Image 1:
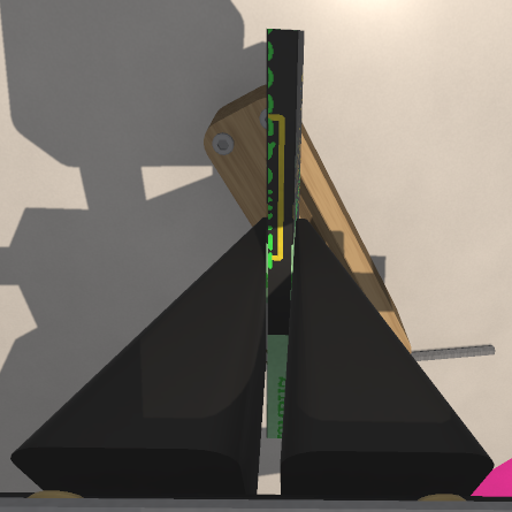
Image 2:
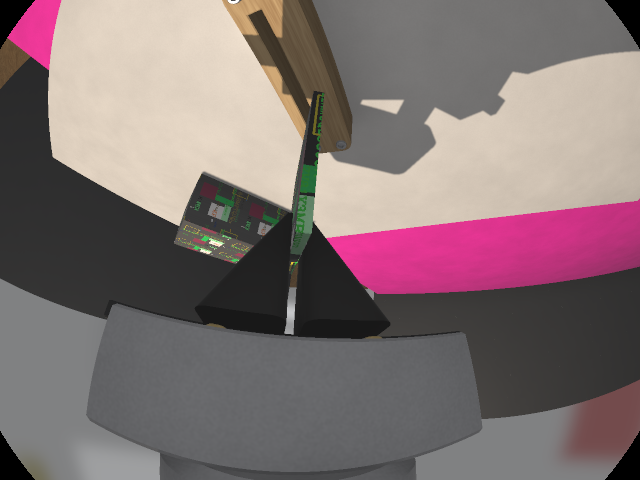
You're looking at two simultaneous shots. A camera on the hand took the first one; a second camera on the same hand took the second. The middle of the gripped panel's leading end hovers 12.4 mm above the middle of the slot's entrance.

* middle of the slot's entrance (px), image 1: x=332, y=255
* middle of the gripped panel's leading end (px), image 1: x=292, y=178
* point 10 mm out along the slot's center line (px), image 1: x=335, y=270
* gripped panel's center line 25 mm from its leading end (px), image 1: x=288, y=209
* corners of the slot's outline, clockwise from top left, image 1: x=267, y=159, x=285, y=149, x=384, y=332, x=369, y=339
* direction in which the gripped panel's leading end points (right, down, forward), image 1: [-0.04, -0.44, 0.90]
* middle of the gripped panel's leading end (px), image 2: x=306, y=146
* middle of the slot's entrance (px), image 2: x=290, y=80
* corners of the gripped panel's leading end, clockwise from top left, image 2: x=313, y=90, x=324, y=92, x=301, y=182, x=295, y=181
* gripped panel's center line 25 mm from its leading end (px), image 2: x=300, y=190
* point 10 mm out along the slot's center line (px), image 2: x=285, y=92
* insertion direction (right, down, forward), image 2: [0.12, -0.93, 0.36]
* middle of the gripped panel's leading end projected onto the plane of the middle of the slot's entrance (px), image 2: x=309, y=129
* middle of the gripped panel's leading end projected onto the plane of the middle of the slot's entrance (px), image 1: x=291, y=164

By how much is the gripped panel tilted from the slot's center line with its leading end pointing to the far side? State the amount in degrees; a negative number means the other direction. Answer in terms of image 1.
3

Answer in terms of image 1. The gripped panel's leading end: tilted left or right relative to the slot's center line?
right

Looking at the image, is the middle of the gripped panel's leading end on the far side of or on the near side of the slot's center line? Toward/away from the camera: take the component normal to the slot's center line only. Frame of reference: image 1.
near side

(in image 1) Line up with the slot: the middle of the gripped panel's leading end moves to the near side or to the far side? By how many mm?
29.8 mm to the far side

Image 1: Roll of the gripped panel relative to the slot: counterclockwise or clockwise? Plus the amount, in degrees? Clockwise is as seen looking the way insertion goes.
29° clockwise
